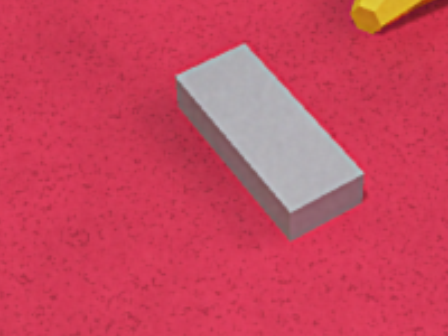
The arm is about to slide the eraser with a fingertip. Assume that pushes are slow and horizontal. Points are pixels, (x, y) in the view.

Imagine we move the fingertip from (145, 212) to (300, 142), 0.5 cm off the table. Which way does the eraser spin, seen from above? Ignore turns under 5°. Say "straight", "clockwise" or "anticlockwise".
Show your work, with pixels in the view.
In the view, it goes mostly right.
The center of mass is at (266, 138).
The push's line passes below the center of mass.
Pushing right, below the center of mass, turns it counterclockwise.
Answer: anticlockwise
